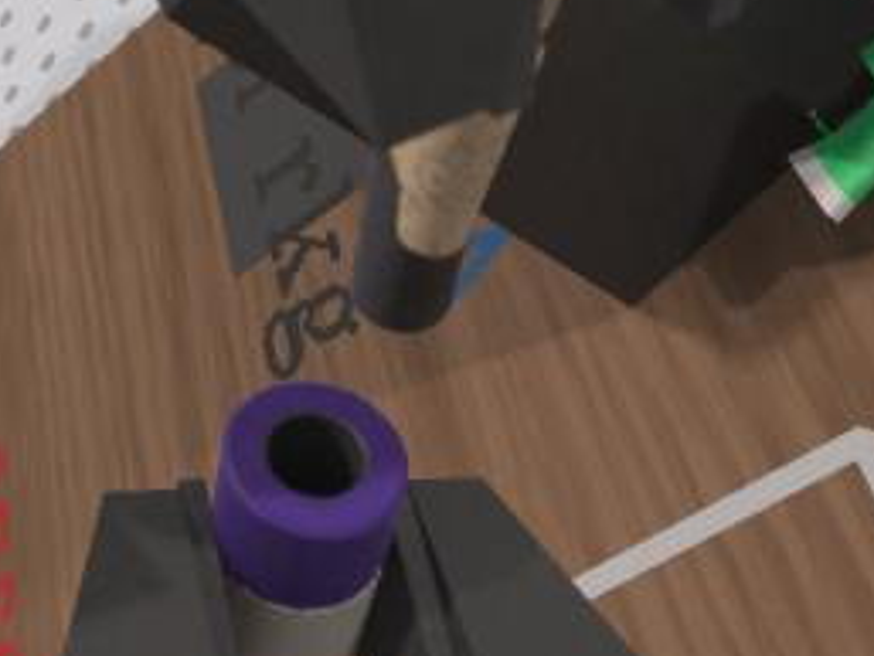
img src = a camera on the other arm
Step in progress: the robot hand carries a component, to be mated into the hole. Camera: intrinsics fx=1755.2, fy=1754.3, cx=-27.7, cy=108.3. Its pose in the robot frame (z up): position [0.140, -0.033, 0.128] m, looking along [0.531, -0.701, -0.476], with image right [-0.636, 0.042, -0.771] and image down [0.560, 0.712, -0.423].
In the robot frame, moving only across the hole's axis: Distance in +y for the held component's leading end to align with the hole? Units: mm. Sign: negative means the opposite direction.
-3.3
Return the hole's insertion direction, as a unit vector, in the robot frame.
[0.77, 0.00, -0.64]
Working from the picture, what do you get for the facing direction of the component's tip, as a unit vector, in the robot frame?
[0.75, -0.01, -0.67]
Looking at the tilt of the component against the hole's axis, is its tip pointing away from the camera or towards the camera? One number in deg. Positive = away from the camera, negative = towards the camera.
1.6
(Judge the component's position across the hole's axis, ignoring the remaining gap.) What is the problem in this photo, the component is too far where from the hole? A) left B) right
B
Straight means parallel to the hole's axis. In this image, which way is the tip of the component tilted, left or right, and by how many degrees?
Right, 1.6 degrees
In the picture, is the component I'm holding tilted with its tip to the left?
No
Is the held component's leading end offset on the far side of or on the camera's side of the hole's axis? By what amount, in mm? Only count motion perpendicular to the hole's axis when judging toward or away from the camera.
Camera's side, 2.6 mm
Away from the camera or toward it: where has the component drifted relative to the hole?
Toward it
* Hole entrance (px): (315, 453)
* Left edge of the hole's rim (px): (267, 439)
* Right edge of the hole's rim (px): (364, 468)
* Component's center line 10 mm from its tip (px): (427, 167)
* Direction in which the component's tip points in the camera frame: [0.04, 0.69, 0.72]
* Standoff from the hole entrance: 19.8 mm
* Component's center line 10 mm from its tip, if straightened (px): (434, 165)
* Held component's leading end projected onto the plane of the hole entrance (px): (343, 499)
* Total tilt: 2.3°
